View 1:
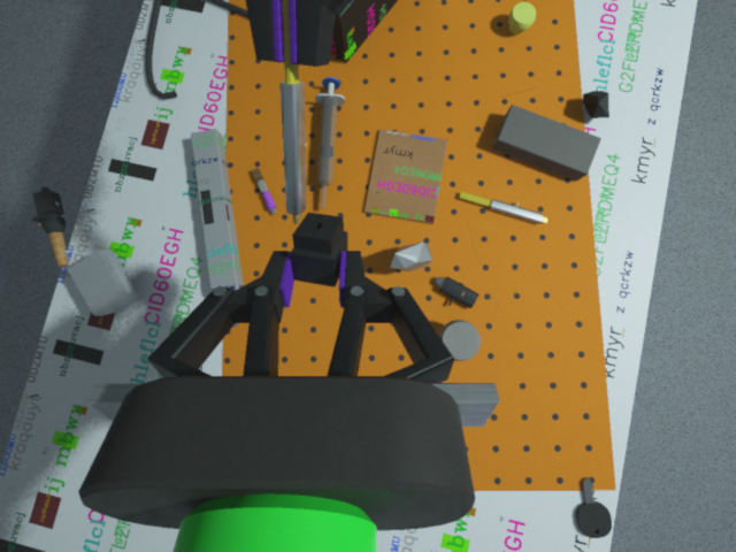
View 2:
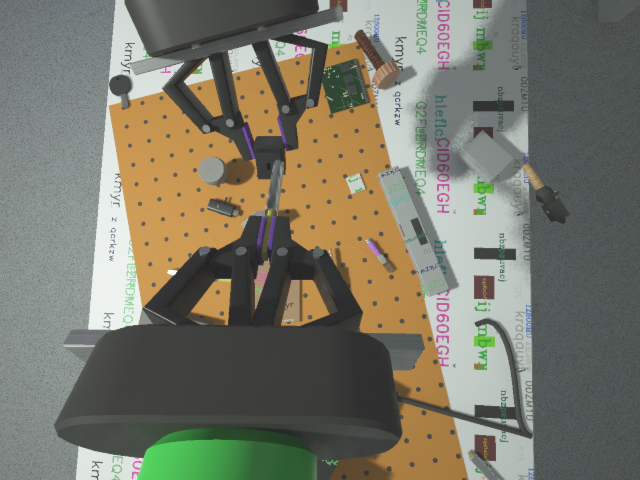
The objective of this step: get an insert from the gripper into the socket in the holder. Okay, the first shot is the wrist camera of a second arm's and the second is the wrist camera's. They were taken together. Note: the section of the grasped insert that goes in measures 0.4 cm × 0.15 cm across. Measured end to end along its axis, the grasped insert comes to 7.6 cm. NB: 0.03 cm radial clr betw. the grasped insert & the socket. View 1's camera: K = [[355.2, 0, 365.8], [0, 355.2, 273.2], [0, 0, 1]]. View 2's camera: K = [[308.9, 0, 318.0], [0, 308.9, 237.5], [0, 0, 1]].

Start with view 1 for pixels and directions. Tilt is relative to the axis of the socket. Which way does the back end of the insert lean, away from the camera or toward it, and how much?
Away from the camera, 4 degrees.
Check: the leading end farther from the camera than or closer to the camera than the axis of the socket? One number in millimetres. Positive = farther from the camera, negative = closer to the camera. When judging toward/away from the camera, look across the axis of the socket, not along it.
-1.7
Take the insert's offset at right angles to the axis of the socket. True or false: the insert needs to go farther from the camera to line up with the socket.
True
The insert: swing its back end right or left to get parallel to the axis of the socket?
Left
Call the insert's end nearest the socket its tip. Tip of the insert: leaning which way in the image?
Left
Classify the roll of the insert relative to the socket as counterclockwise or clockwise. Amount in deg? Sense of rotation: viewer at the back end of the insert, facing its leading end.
Hard to tell from this view: somewhere between 6° clockwise and 33° counterclockwise. I'd look again from closer, or from another side.
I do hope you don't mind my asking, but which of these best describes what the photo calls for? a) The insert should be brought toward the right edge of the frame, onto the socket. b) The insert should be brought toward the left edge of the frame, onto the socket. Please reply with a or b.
a
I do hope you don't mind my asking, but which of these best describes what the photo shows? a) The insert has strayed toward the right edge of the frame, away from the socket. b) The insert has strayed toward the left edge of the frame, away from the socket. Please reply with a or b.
b
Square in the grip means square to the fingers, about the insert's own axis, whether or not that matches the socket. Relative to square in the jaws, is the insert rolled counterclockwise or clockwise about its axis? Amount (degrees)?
Unclear from this view: somewhere between 8° clockwise and 31° counterclockwise. A closer look or another angle would help.
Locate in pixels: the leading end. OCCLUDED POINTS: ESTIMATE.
(296, 222)
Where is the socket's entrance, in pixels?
(318, 225)
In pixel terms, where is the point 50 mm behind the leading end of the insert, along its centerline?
(292, 77)
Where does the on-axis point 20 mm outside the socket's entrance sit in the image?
(315, 178)
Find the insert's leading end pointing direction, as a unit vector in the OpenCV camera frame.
[-0.08, 0.82, 0.56]
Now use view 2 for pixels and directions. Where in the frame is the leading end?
(279, 161)
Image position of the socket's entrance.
(268, 166)
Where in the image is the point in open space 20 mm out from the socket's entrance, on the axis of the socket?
(265, 183)
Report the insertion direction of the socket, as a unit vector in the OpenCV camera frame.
[-0.04, -0.65, 0.76]
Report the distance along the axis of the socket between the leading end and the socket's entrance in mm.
3.1 mm
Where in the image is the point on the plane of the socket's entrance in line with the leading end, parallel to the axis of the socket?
(279, 159)
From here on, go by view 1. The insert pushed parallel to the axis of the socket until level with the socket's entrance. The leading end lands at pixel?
(297, 229)
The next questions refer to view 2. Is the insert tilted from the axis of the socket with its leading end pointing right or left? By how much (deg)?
Right, 1°
